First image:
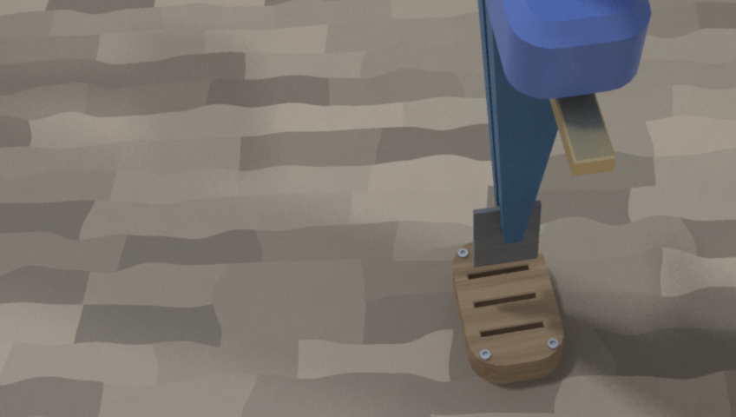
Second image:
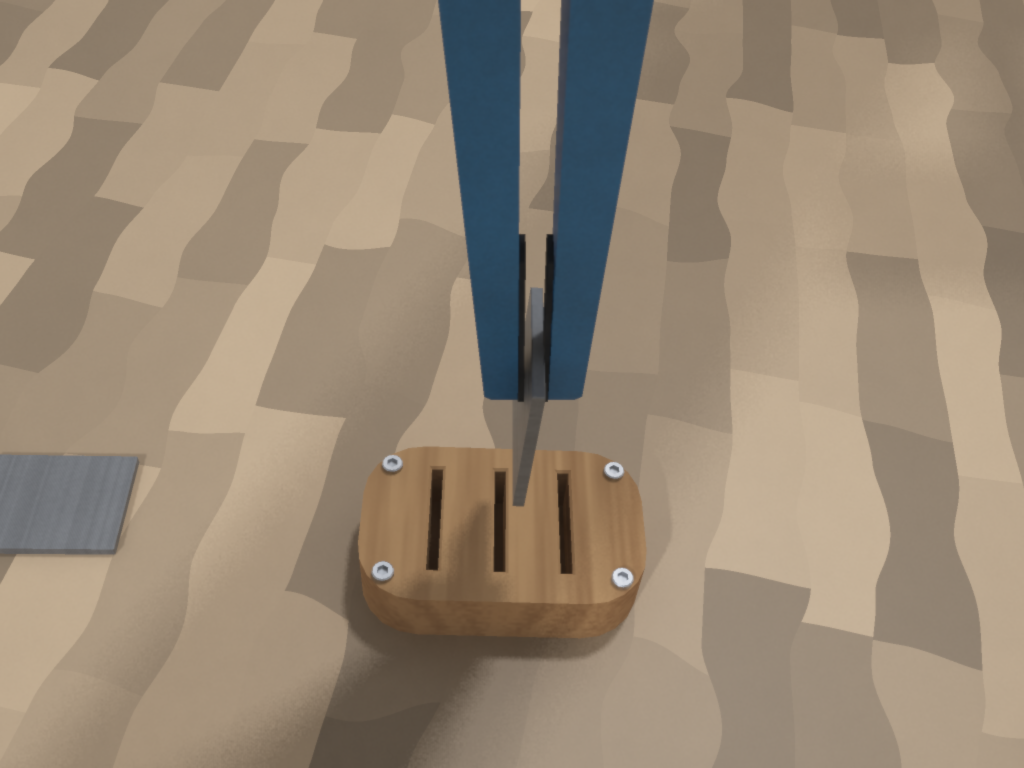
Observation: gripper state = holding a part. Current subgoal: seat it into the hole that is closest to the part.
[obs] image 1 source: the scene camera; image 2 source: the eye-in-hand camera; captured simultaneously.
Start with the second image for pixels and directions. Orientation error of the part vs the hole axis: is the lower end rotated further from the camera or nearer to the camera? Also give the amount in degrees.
further, 1 degree
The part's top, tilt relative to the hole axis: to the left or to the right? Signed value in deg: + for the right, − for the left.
2
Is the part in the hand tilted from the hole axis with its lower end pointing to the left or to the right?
left
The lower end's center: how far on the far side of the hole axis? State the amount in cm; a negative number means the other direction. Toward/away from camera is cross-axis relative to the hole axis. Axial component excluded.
-0.03
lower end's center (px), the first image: [505, 261]
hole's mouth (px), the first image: [505, 299]
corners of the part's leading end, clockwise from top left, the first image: [473, 263], [536, 254], [537, 258], [474, 267]
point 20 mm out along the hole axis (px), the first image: [505, 271]
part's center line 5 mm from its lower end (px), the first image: [505, 253]
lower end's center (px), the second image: [517, 452]
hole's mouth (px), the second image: [500, 518]
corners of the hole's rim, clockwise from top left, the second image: [494, 469], [506, 470], [505, 570], [493, 570]
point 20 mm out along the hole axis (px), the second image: [505, 460]
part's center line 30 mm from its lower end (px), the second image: [536, 347]
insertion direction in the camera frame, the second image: [-0.06, 0.65, 0.76]
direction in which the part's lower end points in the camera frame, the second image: [-0.10, 0.62, 0.78]
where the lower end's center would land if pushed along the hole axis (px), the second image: [510, 520]
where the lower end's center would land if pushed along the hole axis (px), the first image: [505, 294]
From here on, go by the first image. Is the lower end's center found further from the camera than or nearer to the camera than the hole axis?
further
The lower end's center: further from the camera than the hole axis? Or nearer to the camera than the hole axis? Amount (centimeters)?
further, 0.23 cm
